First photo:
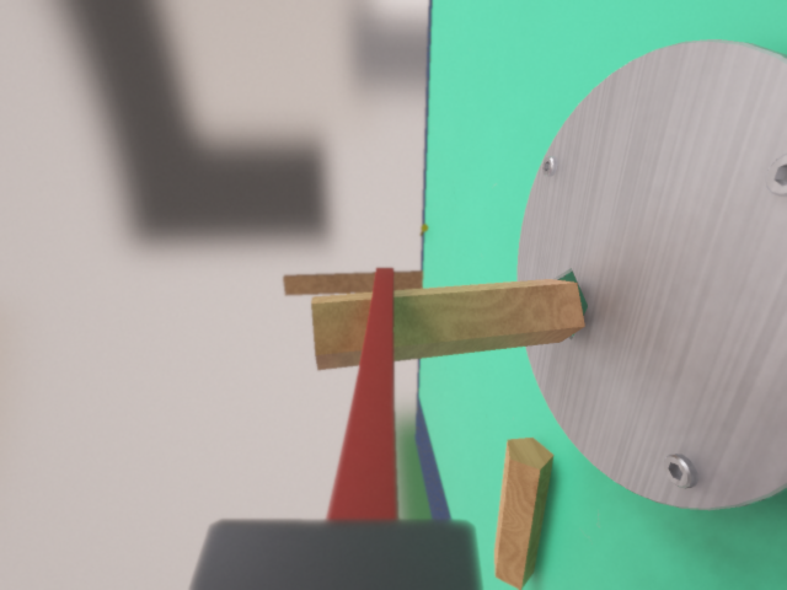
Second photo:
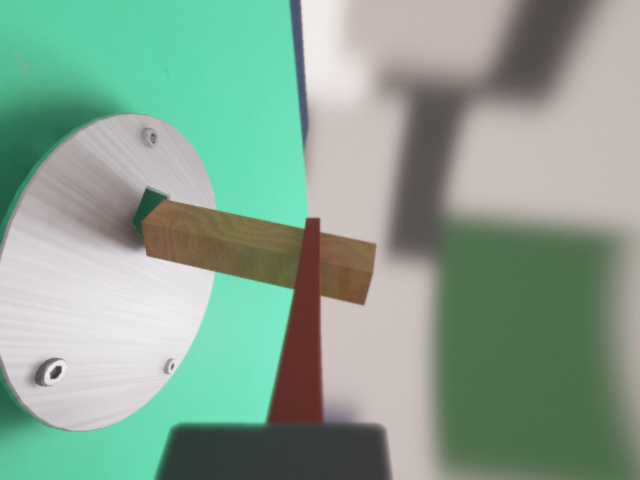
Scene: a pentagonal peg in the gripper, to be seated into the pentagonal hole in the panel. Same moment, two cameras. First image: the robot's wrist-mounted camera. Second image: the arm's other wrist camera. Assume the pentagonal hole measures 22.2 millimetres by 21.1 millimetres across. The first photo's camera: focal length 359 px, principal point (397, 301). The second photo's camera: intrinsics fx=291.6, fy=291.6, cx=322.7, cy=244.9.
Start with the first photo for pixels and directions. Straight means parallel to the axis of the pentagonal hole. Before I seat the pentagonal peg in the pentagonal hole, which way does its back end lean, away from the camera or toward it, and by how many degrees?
Toward the camera, by 6 degrees.

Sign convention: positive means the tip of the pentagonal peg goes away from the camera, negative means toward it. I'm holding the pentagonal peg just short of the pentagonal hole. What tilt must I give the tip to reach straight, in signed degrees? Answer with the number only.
-6

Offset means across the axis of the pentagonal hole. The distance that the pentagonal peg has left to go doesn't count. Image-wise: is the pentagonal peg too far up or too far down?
Too far down

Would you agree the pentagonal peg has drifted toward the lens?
Yes

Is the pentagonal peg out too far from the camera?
No

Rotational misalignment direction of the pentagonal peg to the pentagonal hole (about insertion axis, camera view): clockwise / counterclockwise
clockwise

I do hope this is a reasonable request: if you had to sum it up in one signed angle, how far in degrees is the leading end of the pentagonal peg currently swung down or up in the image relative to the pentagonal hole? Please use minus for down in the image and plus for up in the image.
+2°

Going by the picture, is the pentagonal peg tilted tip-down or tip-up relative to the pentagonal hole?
tip-up
